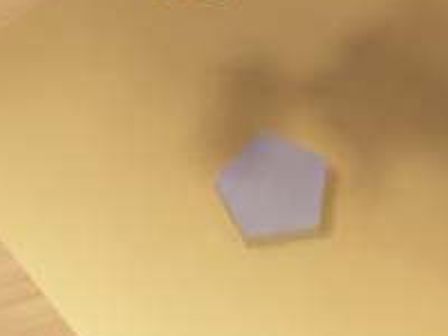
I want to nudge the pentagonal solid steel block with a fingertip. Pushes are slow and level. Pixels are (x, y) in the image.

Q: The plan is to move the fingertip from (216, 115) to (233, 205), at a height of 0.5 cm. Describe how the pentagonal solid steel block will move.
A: It slides, and turns counterclockwise by about 35° (seen from above).
